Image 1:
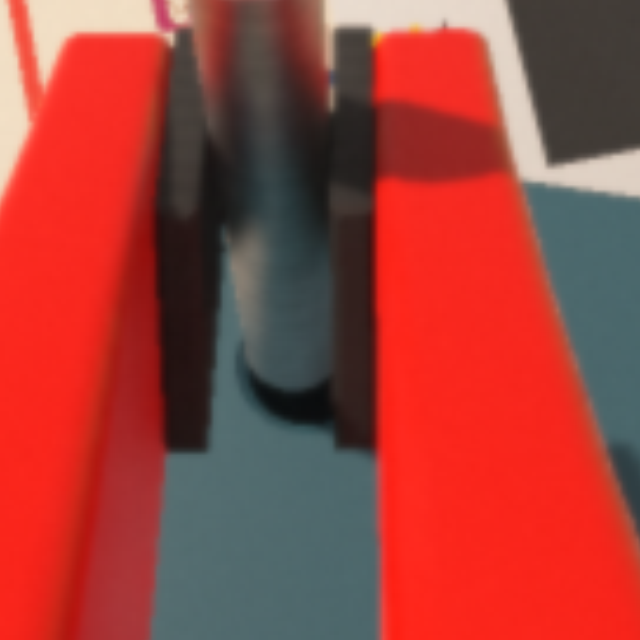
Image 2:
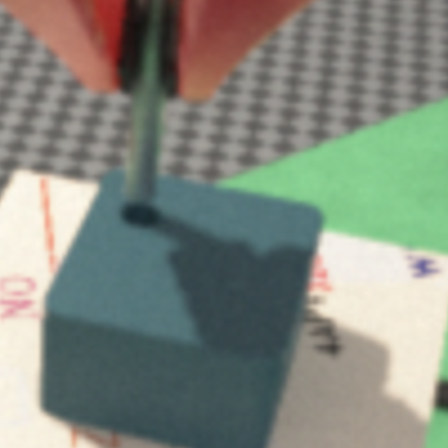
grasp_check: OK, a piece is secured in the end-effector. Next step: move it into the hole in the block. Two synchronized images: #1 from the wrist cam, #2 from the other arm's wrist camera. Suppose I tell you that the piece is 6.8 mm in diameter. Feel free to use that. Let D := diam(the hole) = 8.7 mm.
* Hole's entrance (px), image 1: [308, 363]
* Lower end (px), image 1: [294, 344]
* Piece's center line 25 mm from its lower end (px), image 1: [280, 224]
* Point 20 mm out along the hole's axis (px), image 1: [301, 274]
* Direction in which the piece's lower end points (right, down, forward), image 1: [0.02, 0.36, 0.93]
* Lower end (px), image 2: [140, 194]
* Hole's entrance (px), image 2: [142, 213]
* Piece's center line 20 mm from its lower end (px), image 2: [147, 111]
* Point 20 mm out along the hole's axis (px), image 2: [150, 132]
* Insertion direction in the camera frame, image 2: [-0.01, 0.74, 0.68]
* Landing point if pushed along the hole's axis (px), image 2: [138, 212]
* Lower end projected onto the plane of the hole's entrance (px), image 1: [295, 363]

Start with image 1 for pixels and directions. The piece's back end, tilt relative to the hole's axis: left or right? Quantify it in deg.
0°
